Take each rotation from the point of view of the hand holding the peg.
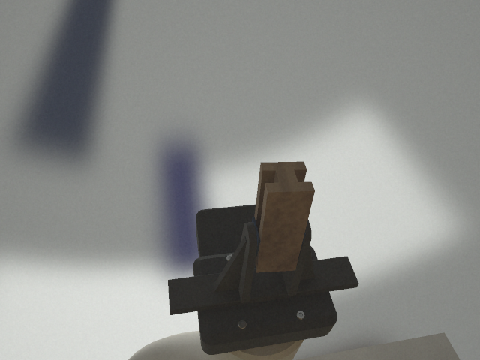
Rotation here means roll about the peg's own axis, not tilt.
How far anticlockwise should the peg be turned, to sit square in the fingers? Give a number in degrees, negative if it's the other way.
-5
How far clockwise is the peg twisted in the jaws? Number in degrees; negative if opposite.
-5
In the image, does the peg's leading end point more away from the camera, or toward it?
toward
